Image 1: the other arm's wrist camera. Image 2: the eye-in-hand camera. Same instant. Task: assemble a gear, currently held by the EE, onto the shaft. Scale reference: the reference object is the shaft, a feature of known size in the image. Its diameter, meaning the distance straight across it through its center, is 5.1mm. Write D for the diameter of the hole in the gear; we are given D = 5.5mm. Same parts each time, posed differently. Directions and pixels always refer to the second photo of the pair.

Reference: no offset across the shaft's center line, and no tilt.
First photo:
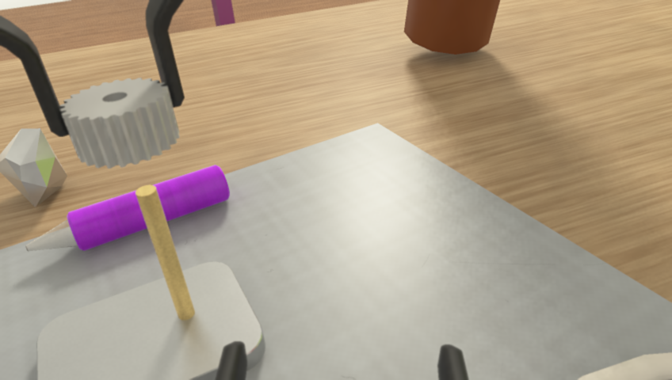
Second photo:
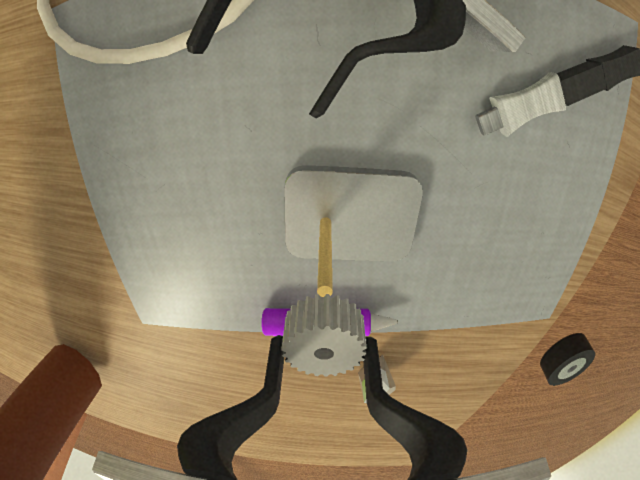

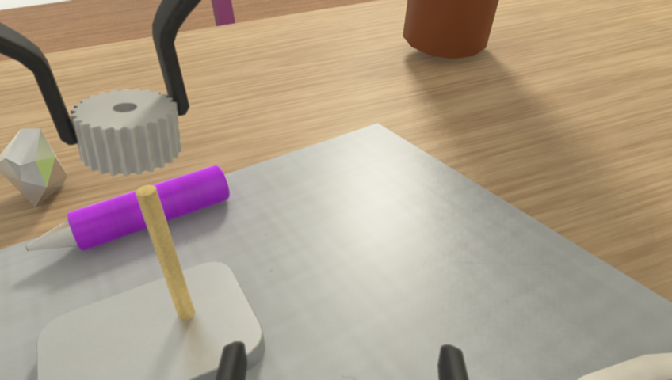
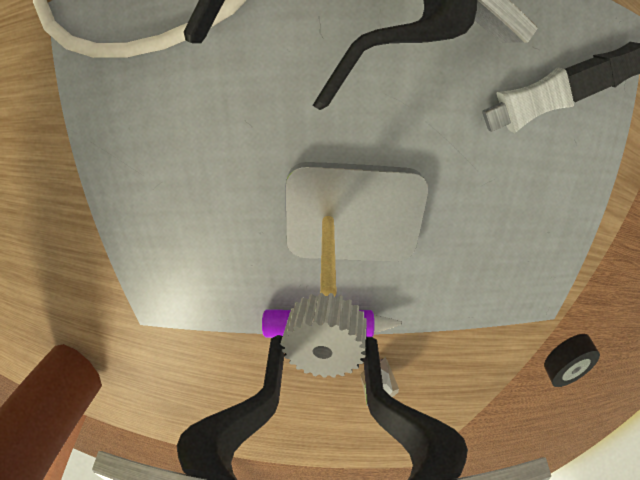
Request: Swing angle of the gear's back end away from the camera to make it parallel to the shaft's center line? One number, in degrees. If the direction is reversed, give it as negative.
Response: 4
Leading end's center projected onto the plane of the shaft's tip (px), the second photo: (327, 300)
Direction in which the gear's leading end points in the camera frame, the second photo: [0.14, -0.49, 0.86]

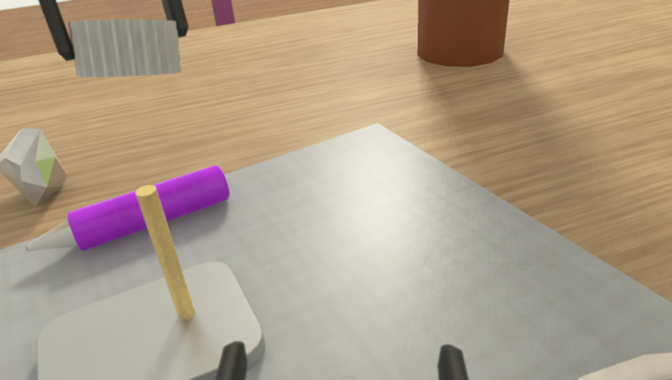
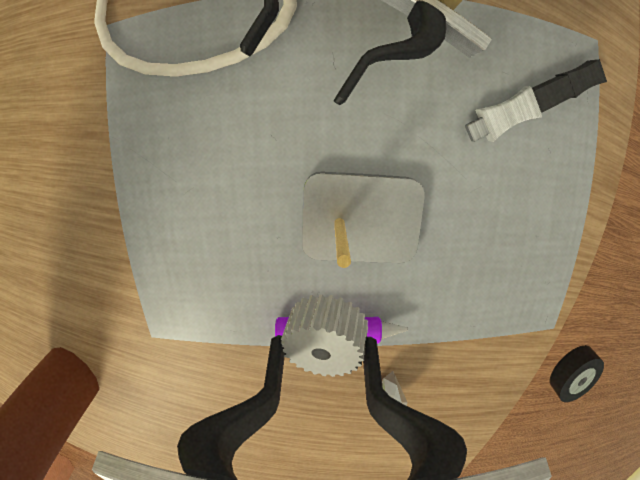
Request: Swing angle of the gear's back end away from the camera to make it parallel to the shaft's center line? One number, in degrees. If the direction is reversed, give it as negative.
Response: -14
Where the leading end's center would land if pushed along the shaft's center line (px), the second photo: (328, 279)
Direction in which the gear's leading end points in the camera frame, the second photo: [0.20, -0.57, 0.80]

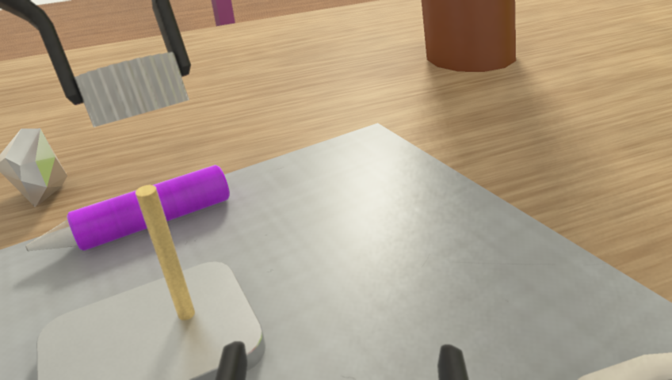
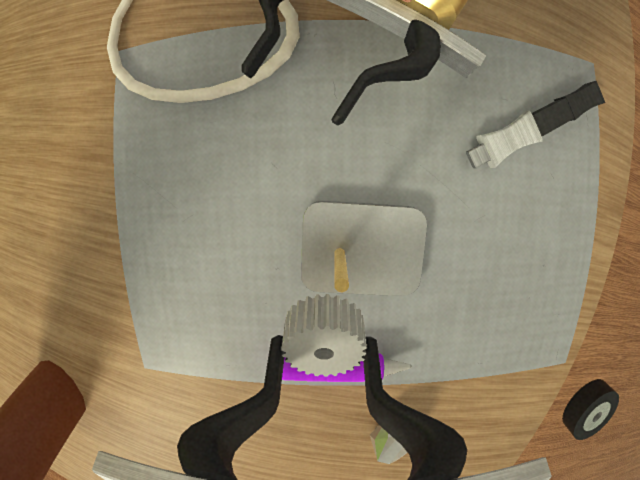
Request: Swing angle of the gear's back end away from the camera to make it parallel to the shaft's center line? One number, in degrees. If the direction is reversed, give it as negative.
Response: -22
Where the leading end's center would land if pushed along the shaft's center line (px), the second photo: (326, 299)
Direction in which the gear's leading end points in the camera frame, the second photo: [0.02, -0.55, 0.84]

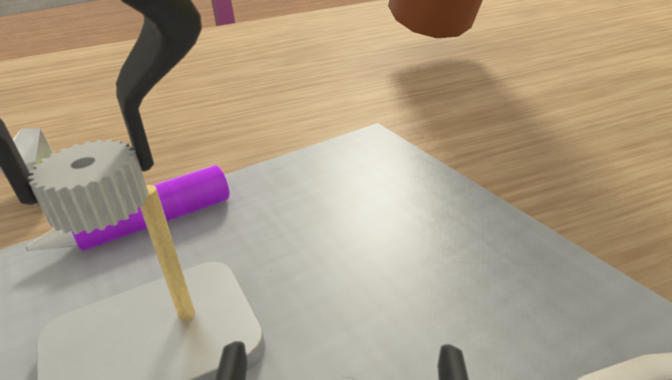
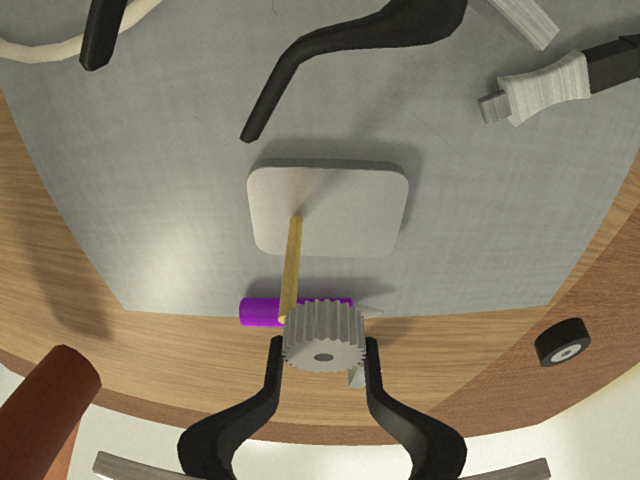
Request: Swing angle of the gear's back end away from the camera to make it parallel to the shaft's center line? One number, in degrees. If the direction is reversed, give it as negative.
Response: 0
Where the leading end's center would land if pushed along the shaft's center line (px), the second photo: (324, 320)
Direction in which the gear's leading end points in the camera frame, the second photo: [0.02, -0.70, 0.71]
